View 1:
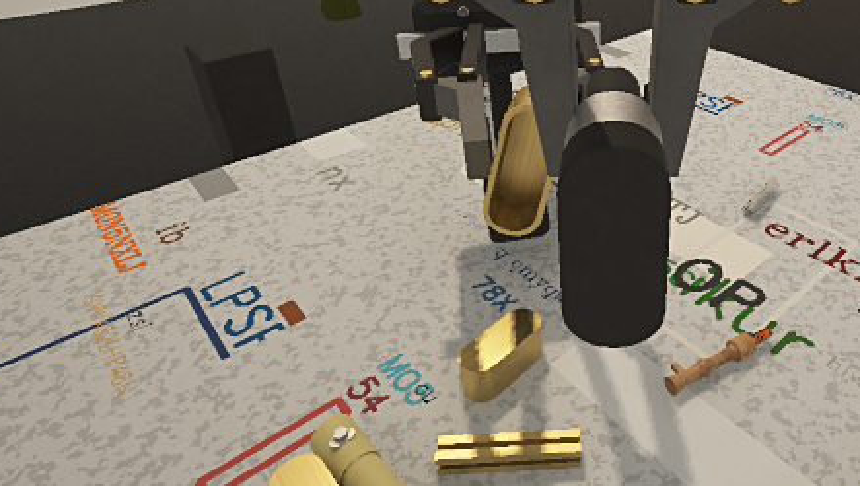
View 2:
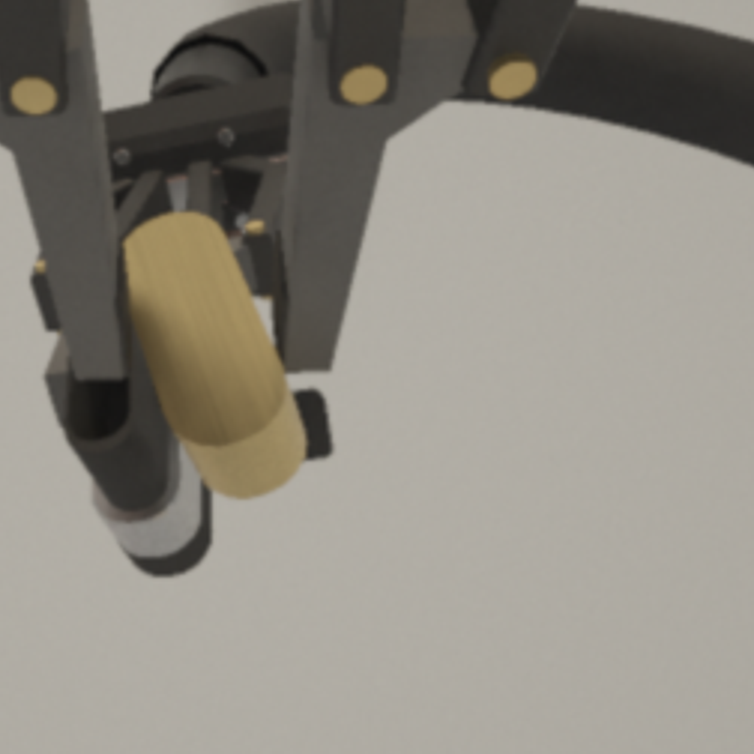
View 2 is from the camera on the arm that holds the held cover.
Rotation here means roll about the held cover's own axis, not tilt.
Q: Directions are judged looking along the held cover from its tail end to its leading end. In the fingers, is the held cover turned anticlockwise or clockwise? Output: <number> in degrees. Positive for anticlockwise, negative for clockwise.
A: 16

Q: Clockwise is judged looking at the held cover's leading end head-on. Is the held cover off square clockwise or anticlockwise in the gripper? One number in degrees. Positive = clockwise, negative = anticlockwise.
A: 16

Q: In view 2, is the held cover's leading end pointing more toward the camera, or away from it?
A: away

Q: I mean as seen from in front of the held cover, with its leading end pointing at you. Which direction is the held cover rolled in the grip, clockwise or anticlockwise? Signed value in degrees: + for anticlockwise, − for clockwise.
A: -16
